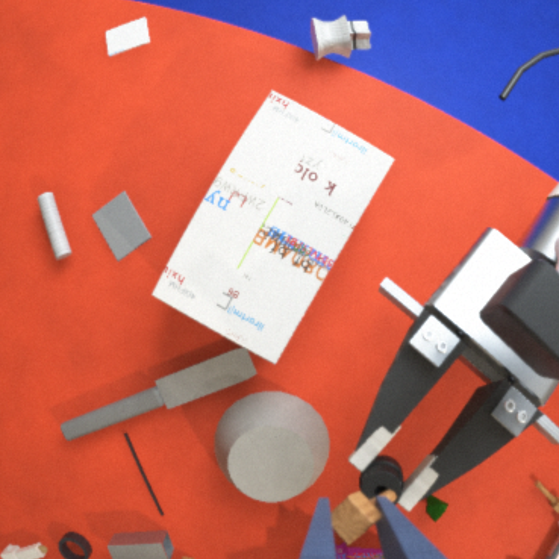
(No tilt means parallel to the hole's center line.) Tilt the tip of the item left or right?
Left
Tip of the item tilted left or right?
Right
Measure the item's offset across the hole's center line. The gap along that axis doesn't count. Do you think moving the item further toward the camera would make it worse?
Yes
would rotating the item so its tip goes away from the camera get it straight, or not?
no
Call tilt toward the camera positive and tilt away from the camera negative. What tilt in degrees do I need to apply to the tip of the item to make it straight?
+9°
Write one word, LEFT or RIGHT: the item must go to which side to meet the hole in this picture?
LEFT
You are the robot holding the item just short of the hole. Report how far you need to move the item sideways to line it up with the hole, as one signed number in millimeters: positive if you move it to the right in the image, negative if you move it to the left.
-3 mm
